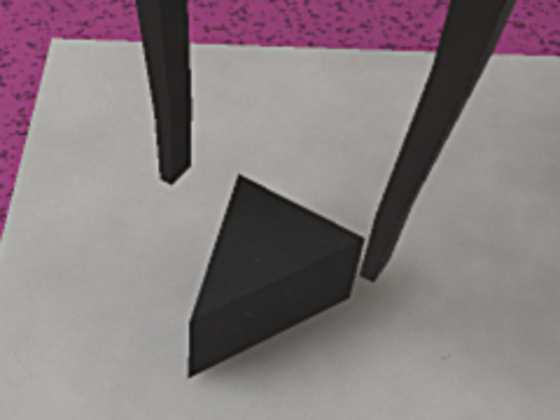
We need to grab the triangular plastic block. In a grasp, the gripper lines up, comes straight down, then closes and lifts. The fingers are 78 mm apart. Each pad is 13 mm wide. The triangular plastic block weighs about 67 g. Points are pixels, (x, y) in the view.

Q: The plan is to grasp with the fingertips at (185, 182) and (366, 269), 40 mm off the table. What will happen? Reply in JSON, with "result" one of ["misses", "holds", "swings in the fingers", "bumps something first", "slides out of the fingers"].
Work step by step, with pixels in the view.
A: Way in: clear.
Between the pads: nothing. They close 4 mm short of it.
Answer: {"result": "misses"}
